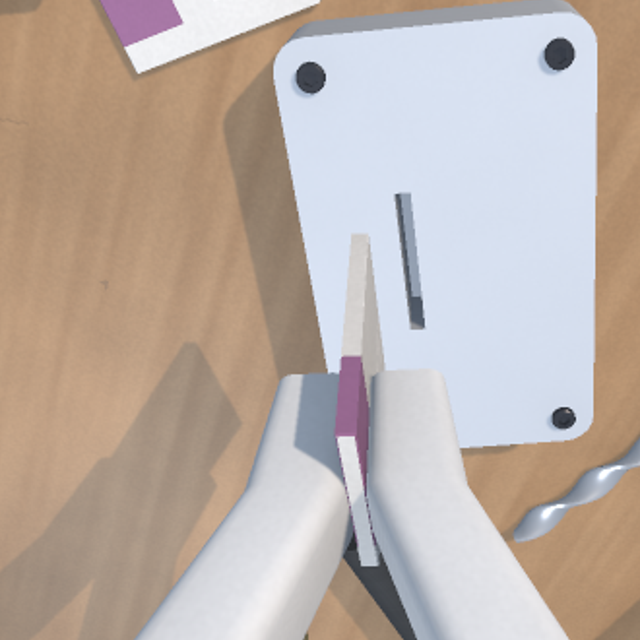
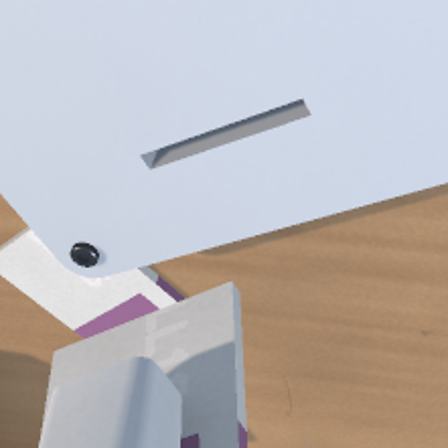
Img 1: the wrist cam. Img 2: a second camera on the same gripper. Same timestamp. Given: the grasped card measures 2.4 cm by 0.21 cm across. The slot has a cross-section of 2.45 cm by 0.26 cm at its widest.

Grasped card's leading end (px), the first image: (369, 306)
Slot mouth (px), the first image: (410, 264)
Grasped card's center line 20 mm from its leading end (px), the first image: (363, 421)
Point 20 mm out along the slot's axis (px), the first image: (406, 322)
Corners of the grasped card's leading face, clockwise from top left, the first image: (351, 233), (368, 232), (385, 368), (370, 369)
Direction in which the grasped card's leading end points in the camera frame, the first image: [-0.02, -0.72, 0.70]
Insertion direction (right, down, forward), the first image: [0.00, -0.52, 0.85]
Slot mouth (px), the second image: (221, 136)
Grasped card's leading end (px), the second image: (144, 322)
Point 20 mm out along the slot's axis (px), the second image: (187, 243)
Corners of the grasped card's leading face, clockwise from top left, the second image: (53, 350), (231, 279), (239, 292), (63, 361)
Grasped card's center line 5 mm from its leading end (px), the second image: (142, 351)
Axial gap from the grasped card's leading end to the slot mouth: 27.1 mm
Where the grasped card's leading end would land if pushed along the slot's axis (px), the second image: (194, 173)
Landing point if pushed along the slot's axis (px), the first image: (381, 228)
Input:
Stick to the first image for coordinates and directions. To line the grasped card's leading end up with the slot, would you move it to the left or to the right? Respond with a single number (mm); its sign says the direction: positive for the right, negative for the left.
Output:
5.3
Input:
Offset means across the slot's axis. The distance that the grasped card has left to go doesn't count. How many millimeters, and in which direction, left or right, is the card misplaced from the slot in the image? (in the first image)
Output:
5.3 mm, left
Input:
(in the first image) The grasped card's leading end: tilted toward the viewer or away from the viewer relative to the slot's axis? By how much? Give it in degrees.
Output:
14° toward
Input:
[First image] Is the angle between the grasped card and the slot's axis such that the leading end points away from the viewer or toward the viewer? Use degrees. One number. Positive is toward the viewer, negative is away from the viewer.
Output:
14
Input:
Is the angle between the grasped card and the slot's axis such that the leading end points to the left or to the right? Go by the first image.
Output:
Left
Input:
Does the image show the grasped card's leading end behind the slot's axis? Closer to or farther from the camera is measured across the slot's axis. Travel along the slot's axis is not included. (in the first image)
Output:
No
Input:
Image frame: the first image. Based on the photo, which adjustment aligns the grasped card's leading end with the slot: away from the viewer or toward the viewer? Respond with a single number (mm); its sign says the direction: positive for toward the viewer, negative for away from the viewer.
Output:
-5.6
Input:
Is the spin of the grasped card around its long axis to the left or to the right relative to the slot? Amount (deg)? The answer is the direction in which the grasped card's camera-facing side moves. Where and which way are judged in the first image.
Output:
3° right
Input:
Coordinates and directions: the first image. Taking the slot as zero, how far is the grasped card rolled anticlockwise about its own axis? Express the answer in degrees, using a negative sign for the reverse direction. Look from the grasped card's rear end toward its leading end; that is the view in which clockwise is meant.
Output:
-3
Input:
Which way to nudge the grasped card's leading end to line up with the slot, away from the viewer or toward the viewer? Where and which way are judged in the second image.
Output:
Toward
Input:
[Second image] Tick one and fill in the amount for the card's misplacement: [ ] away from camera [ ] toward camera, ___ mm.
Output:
Away from camera, 7.5 mm
